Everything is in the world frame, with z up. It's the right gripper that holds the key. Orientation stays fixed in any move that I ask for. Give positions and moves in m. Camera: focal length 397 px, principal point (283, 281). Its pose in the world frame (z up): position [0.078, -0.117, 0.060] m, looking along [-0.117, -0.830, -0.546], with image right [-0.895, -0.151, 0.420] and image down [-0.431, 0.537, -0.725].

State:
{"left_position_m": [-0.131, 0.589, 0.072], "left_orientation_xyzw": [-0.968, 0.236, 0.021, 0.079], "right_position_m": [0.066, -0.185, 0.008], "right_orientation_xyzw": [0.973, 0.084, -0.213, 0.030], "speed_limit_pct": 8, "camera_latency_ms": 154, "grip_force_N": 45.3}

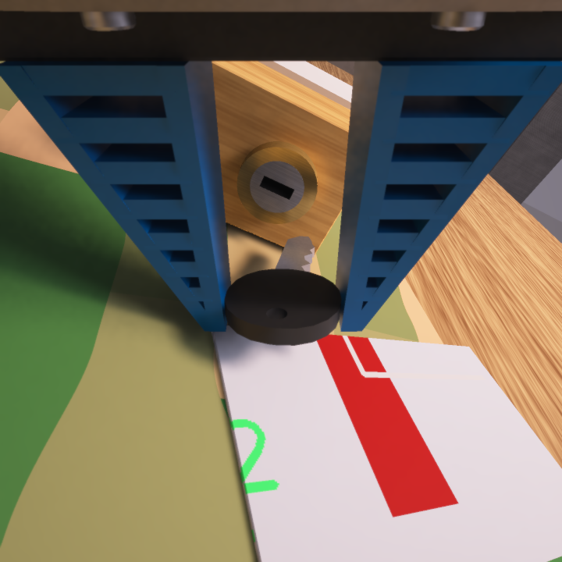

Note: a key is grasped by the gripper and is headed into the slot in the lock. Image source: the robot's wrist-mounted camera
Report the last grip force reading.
45.3 N
